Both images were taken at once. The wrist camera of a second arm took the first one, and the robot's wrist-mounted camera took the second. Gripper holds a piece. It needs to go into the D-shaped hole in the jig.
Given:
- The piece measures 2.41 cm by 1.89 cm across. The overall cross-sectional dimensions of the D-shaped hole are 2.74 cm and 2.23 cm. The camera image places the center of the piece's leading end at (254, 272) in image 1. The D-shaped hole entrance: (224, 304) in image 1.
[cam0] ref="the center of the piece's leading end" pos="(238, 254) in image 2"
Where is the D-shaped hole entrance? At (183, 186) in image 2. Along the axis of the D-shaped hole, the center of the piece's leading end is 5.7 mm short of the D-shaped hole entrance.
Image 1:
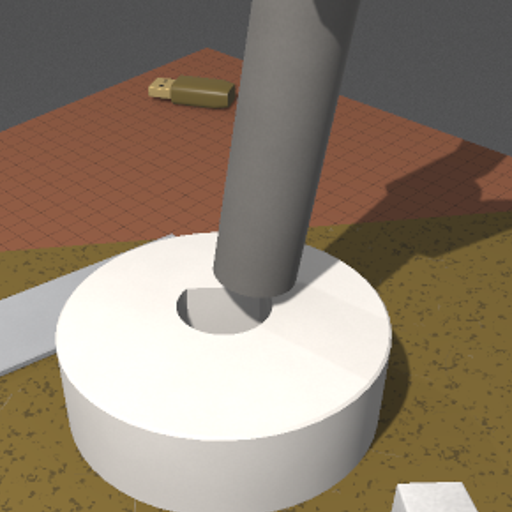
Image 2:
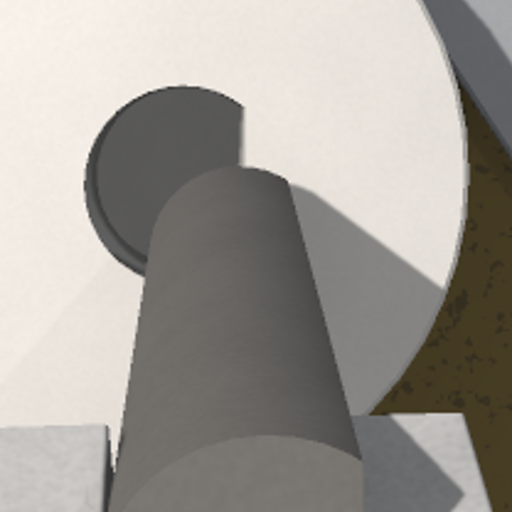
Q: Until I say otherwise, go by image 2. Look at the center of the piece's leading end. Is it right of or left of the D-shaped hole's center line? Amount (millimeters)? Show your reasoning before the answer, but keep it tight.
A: Tip at (238, 254), D-shaped hole at (183, 186)
Gap along the axis ≈ 5.7 mm
Pushed straight in, it lands at (237, 250)
Its miss has a component of 54.0 px right
Scale that way ≈ 7.25 px/mm
Offset = 54.0 / 7.25 = 7.4 mm
Answer: right, 7.4 mm
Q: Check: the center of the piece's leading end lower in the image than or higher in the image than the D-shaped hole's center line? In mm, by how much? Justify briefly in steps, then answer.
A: Tip at (238, 254), D-shaped hole at (183, 186)
Gap along the axis ≈ 5.7 mm
Pushed straight in, it lands at (237, 250)
Its miss has a component of 64.1 px down in the image
Scale that way ≈ 7.27 px/mm
Offset = 64.1 / 7.27 = 8.8 mm
Answer: lower, 8.8 mm
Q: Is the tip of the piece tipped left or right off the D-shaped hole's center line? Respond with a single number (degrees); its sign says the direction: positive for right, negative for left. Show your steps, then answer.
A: Tip at (238, 254)
50 mm back along its center line: (247, 363)
If it were straight, that would be at (250, 300)
The difference has a component of 2.8 px left
At about 9.59 px/mm, that's 2.8 / 9.59 = 0.3 mm
Its rear end leans asin(0.3 / 50) = 0° that way
Answer: 0
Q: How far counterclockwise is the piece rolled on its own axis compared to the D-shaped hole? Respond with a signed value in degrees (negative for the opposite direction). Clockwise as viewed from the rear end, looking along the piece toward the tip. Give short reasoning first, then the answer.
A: Across its tip, its midline runs from (168, 256) to (308, 252)
Matched to the D-shaped hole, that would run from (168, 255) to (308, 253)
So it's rolled about 1° counterclockwise
Answer: 1
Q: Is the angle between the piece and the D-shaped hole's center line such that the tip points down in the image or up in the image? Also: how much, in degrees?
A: up, 8°
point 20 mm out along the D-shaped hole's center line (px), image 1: (224, 244)
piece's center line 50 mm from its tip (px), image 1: (286, 103)
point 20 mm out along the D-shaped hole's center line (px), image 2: (182, 195)
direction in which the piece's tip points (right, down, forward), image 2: [-0.01, -0.25, 0.97]
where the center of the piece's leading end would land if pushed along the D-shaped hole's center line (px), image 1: (254, 288)
